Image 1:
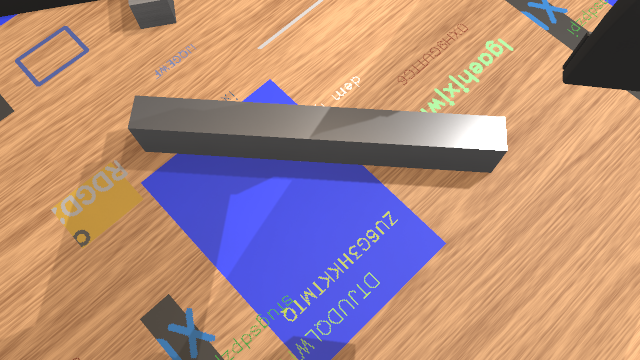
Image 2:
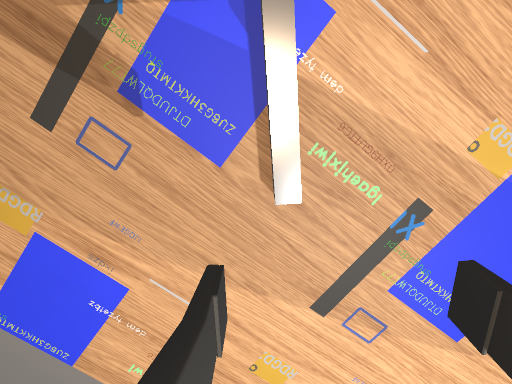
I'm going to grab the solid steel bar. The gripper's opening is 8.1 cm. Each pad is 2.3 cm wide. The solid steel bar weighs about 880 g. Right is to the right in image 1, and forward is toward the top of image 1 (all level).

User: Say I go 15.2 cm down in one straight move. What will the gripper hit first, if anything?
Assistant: The table
